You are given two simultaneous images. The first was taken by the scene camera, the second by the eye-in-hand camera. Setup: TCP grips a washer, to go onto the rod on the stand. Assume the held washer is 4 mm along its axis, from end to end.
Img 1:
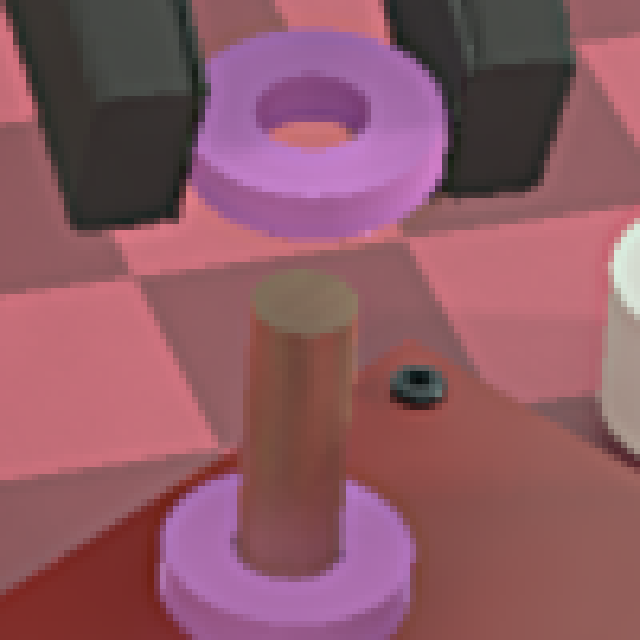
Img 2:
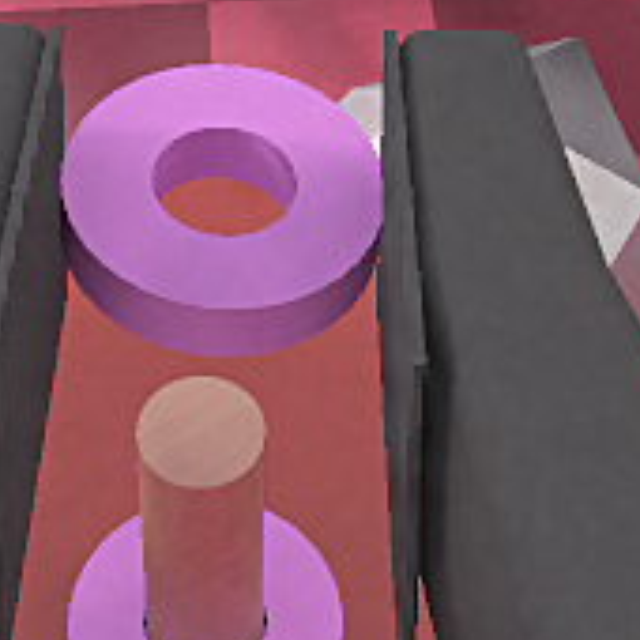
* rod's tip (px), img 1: (305, 302)
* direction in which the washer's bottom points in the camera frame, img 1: [0.05, 0.78, 0.63]
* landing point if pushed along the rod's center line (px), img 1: (299, 331)
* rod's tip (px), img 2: (200, 431)
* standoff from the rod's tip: 16.0 mm
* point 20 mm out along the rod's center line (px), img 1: (320, 85)
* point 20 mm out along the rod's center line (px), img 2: (196, 236)
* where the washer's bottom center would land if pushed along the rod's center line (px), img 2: (221, 384)

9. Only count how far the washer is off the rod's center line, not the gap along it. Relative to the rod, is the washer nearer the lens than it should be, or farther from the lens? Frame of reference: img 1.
Nearer

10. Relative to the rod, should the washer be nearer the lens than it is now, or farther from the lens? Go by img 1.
Farther
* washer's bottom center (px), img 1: (312, 157)

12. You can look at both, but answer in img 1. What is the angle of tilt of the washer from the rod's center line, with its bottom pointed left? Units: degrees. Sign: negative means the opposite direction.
-2.8

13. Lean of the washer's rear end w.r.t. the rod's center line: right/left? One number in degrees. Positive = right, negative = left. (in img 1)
-2.8
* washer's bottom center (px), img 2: (219, 231)

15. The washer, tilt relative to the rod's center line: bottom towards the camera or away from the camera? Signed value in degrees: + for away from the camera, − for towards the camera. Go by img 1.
4.9

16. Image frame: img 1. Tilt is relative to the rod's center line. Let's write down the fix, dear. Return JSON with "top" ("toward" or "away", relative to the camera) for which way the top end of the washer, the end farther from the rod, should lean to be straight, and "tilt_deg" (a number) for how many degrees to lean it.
{"top": "away", "tilt_deg": 4.9}

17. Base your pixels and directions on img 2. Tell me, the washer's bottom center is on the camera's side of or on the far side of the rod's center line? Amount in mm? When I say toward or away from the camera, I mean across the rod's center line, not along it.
3.4 mm to the far side

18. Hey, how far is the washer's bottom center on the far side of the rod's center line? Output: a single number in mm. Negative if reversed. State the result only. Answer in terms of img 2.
3.4
